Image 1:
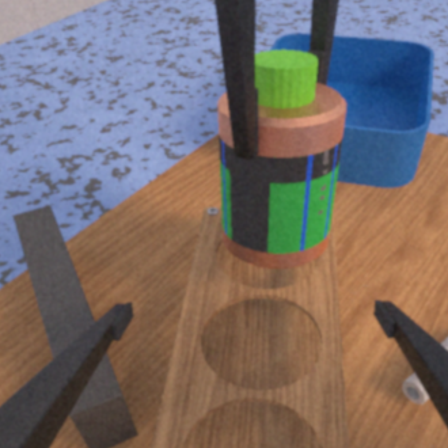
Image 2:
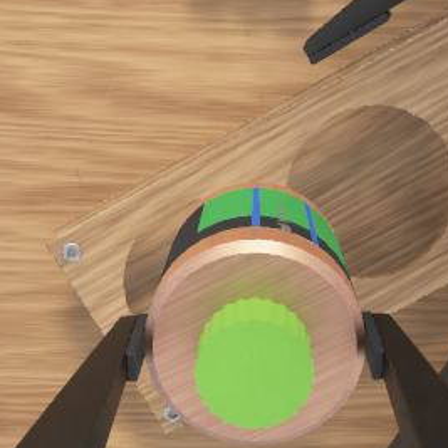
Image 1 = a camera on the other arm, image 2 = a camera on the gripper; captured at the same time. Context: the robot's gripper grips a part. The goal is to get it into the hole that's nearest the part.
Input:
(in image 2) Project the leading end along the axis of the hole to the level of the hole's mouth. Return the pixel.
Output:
(248, 247)
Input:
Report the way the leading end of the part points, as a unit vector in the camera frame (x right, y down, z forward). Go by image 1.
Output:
[0.00, 0.74, 0.67]
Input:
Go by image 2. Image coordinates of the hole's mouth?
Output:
(209, 283)
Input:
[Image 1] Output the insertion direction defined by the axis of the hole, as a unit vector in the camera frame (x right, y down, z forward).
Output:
[0.02, 0.66, 0.75]
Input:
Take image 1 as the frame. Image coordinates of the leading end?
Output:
(275, 240)
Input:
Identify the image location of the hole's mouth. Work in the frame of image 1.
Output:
(267, 252)
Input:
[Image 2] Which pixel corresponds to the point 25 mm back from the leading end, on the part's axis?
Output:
(255, 295)
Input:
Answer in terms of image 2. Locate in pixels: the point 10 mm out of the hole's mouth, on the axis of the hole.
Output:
(211, 292)
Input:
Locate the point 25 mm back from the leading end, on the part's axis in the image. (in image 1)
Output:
(277, 186)
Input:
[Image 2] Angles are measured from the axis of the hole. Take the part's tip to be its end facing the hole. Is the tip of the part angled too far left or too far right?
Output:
Too far right
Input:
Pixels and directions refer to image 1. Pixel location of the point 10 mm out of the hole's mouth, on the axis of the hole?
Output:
(267, 235)
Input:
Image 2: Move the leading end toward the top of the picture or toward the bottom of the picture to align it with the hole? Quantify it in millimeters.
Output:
10 mm down
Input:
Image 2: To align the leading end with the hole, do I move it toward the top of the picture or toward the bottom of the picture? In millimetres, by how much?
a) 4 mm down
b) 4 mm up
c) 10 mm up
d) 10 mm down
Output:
d
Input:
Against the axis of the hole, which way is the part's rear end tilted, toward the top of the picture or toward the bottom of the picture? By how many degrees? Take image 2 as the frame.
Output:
2.7° down
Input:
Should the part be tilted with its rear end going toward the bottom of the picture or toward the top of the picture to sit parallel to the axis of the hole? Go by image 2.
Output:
Up
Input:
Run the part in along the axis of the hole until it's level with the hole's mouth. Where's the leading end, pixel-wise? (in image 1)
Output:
(274, 274)
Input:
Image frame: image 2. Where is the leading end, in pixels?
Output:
(255, 264)
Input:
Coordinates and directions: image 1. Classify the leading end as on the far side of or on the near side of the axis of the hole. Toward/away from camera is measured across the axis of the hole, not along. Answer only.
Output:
Near side
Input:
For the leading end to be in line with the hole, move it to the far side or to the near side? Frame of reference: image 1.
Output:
Far side
